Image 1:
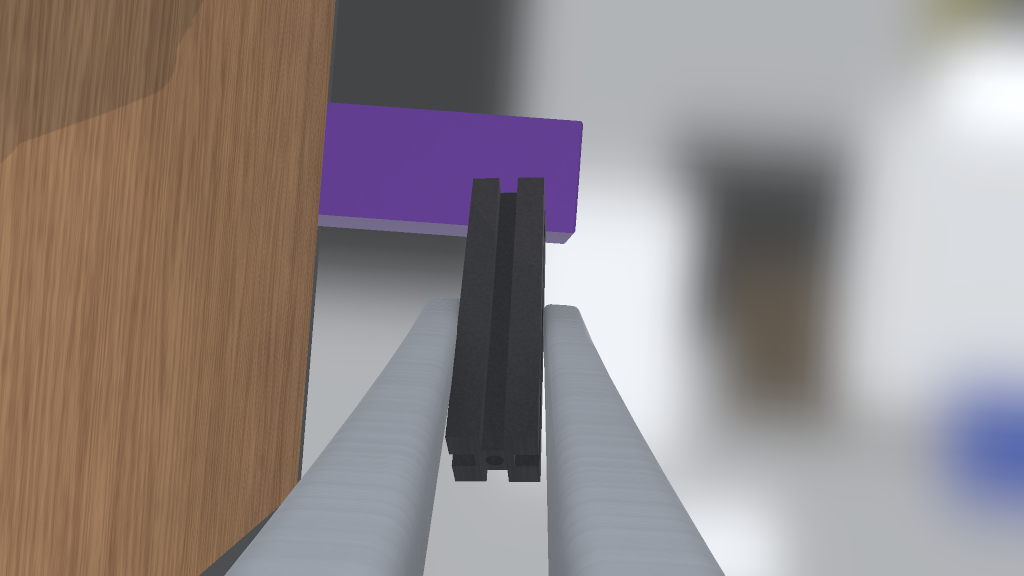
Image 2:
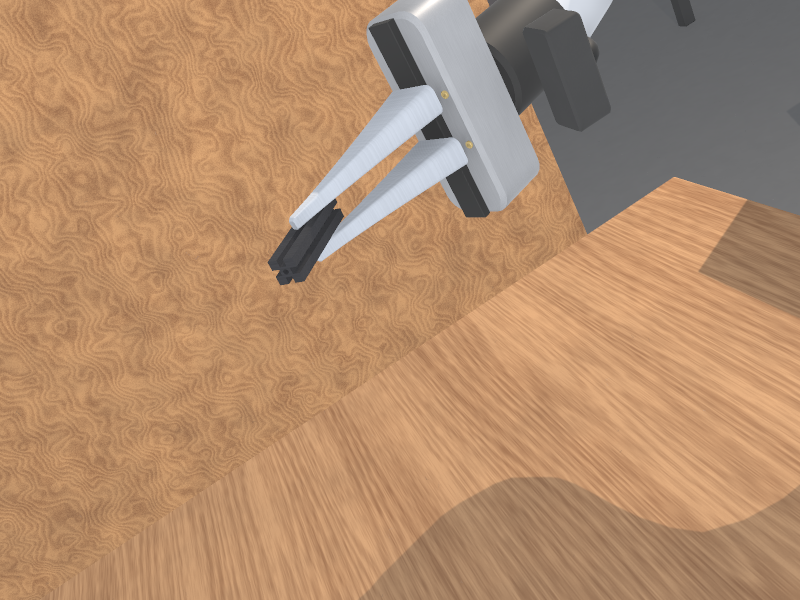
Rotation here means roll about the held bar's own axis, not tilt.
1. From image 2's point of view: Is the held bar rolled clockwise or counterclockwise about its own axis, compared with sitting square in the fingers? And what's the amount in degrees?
clockwise, 6°
